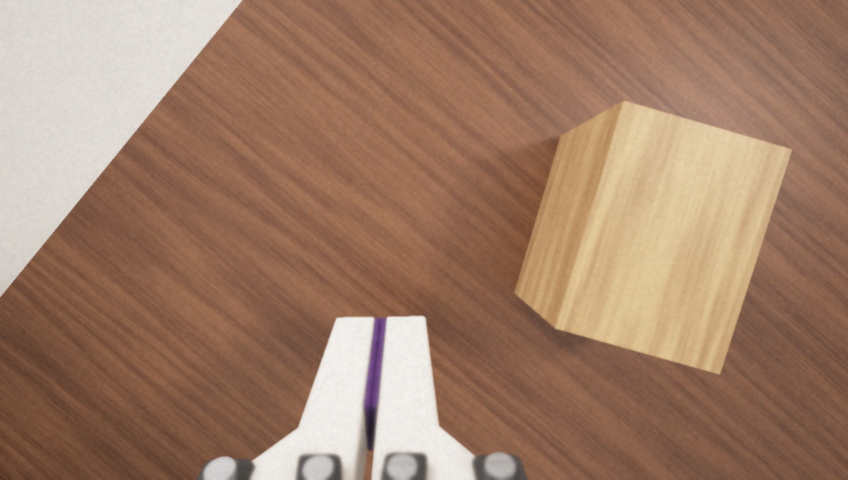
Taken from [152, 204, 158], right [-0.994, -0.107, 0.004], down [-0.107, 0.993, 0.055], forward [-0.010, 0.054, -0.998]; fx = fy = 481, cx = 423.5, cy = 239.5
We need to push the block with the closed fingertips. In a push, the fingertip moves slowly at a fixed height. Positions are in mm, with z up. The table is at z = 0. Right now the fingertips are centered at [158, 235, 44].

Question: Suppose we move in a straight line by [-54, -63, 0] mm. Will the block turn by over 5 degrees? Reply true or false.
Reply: true
